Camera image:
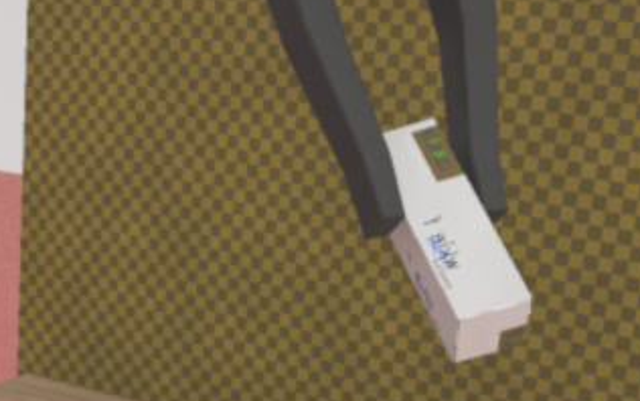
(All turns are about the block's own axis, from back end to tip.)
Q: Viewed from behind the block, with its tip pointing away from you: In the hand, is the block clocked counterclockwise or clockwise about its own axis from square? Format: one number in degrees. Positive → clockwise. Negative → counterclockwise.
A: 18
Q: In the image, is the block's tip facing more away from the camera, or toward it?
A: toward
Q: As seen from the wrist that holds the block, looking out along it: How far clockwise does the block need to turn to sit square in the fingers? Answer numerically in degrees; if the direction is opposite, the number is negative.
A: -18
